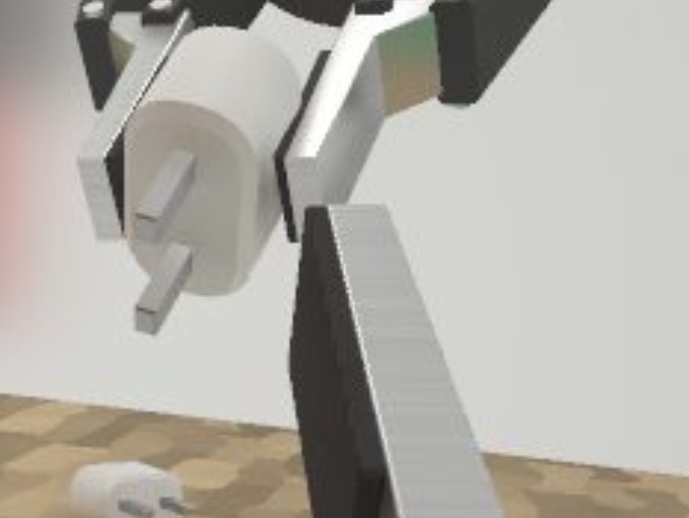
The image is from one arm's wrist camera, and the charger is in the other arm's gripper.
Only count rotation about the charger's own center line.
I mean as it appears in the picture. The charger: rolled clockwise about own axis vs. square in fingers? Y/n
Yes

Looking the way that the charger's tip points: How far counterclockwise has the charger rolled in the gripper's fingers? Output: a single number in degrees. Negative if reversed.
14

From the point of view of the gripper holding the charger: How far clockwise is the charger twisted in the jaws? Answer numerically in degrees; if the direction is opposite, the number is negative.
-14

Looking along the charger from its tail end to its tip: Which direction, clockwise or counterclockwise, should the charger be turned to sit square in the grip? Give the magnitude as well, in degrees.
Clockwise, 14°
